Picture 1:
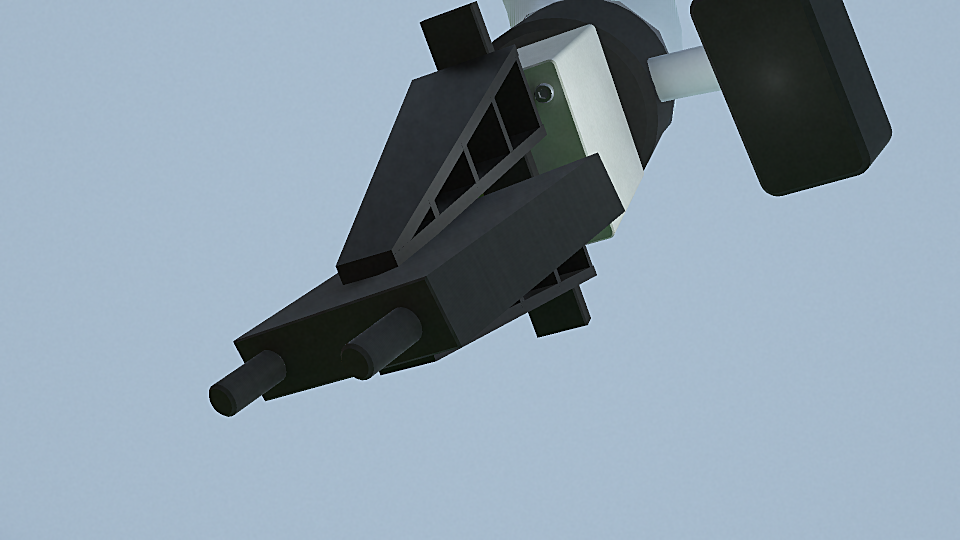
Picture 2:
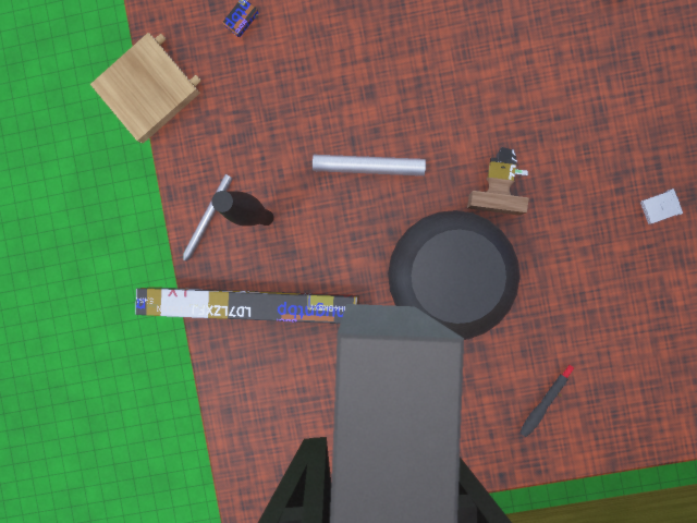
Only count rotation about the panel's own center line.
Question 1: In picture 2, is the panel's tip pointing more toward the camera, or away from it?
Away

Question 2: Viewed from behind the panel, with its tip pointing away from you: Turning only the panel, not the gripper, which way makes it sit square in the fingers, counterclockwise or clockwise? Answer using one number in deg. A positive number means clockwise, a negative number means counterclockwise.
-7

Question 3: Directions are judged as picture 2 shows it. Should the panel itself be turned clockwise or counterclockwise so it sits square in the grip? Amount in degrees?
Counterclockwise, 7°

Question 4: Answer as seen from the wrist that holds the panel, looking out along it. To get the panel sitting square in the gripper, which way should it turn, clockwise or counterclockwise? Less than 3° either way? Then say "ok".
Counterclockwise

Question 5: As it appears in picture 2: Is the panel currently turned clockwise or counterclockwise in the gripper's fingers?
Clockwise
